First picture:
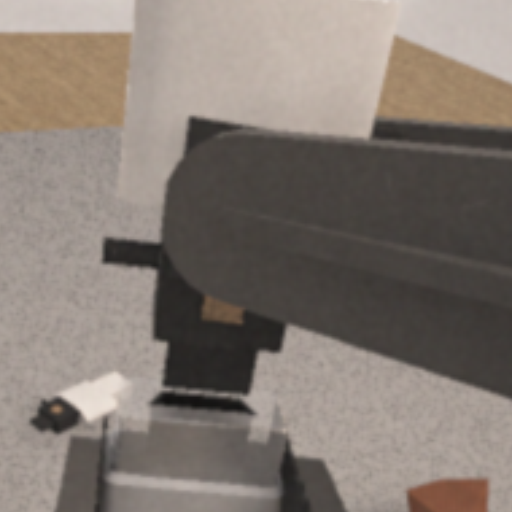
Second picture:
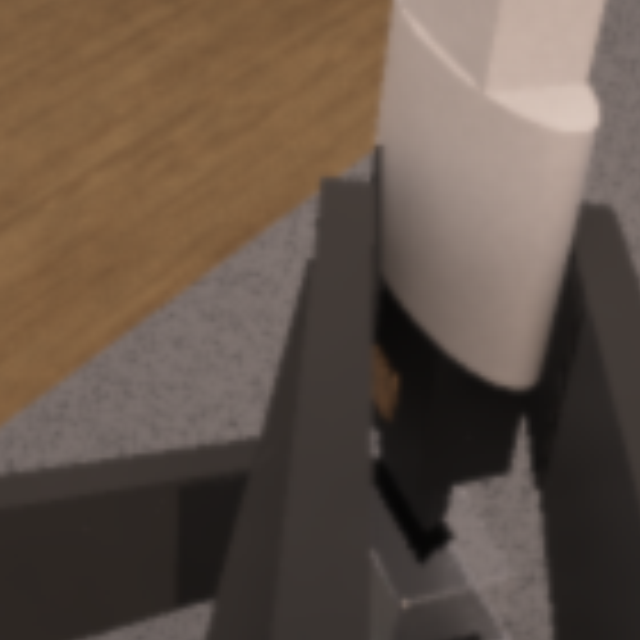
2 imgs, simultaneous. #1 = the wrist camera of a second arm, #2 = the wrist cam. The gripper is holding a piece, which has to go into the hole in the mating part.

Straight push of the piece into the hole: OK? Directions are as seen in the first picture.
Yes. It's lined up and straight, so slide it straight in.
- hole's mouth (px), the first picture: (201, 401)
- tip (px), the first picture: (205, 387)
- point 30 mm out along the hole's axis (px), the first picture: (233, 207)
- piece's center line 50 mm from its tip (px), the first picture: (264, 22)
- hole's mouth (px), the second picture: (409, 502)
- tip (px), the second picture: (412, 486)
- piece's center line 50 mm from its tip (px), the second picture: (483, 80)
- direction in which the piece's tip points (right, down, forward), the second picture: [-0.11, 0.84, 0.53]
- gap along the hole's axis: 2.5 mm
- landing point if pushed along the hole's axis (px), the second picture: (409, 503)
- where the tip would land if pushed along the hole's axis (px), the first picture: (202, 401)
